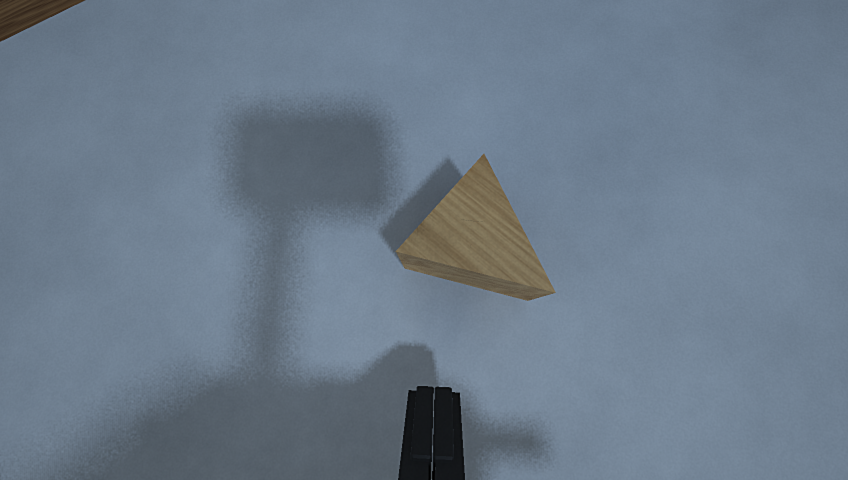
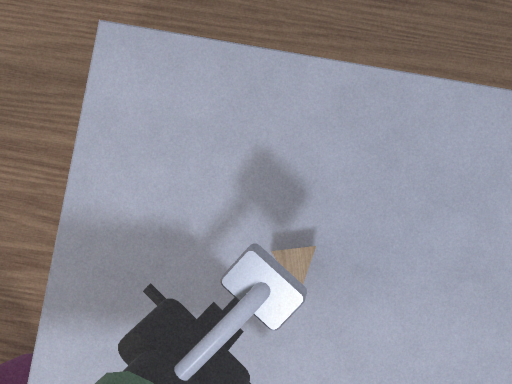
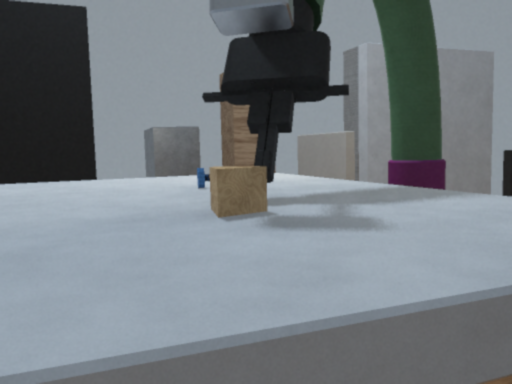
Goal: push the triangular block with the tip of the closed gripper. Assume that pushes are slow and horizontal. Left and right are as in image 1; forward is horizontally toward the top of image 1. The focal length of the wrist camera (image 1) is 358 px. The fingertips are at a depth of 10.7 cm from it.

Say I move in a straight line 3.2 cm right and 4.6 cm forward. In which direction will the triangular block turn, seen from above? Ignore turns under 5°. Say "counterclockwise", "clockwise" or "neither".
counterclockwise
